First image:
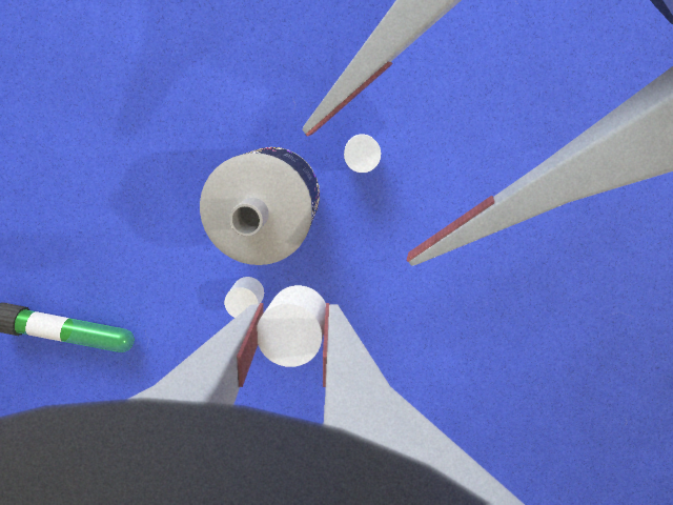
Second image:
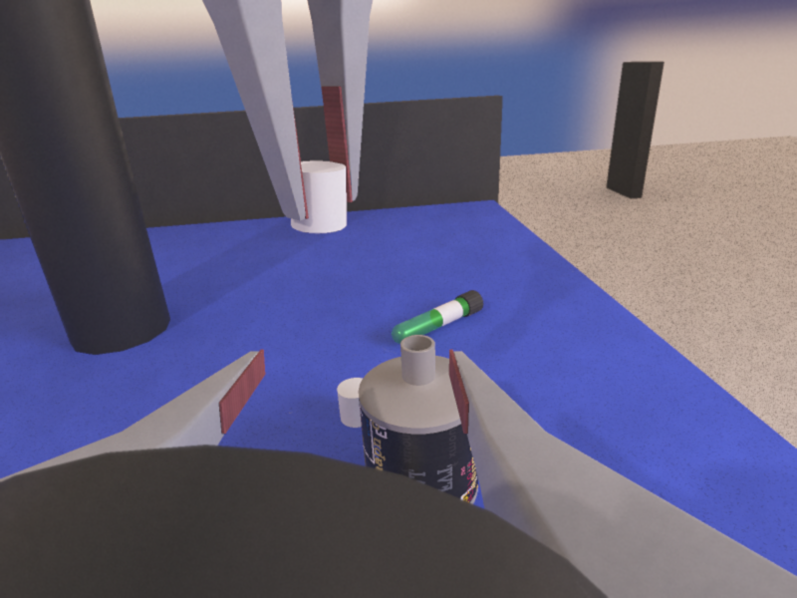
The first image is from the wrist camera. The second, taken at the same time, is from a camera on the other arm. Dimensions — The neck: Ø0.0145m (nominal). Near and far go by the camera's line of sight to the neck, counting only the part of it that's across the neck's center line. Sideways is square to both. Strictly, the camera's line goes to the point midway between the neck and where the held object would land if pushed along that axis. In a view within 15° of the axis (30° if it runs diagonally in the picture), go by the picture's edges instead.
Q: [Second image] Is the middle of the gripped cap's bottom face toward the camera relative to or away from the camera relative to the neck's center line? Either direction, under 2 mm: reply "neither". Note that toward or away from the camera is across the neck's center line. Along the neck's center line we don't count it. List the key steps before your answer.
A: The second image: leading end at (319, 224), neck at (417, 343)
The first image: leading end at (299, 313), neck at (245, 220)
Let g be the gap along the axis, d the offset away from the second image's camera, and s the offset to the right in the second image
s ≈ -34.4 mm
In the second image it looks 42.9 mm out along the axis: 0.86 g + 0.51 d + 0.05 s = 42.9
In the first image it looks 8.7 mm out along the axis: 0.28 g + 0.96 d + 0.02 s = 8.7
Solving: g = 55.7 mm, d = -6.5 mm
So: toward
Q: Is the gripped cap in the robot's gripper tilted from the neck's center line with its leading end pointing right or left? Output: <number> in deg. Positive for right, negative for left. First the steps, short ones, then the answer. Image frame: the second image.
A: Leading end at (319, 224)
20 mm back along its center line: (316, 167)
If it were straight, that would be at (312, 167)
The difference has a component of 4.5 px right
At about 2.97 px/mm, that's 4.5 / 2.97 = 1.5 mm
Its rear end leans asin(1.5 / 20) = 4° that way, so its leading end points left
So: -4
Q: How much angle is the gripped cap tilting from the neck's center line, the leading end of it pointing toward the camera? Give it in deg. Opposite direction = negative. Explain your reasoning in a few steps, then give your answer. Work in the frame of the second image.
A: If it were straight, the gripped cap would be seen about 73° from end-on
It's seen about 72° from end-on
Its rear end leans 73 - 72 = 1° toward the camera, so its leading end points away from the camera
So: -1
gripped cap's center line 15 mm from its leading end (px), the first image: (291, 329)
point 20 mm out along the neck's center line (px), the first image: (235, 230)
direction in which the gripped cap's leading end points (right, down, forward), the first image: [0.08, -0.19, 0.98]
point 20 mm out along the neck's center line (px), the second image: (416, 300)
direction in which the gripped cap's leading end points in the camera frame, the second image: [-0.03, 0.90, 0.44]
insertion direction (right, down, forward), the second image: [0.05, 0.90, 0.43]
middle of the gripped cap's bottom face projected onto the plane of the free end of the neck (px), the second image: (334, 358)
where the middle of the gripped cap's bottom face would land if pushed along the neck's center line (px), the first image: (312, 266)
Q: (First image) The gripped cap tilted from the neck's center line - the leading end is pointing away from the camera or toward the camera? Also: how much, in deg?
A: 2 degrees away
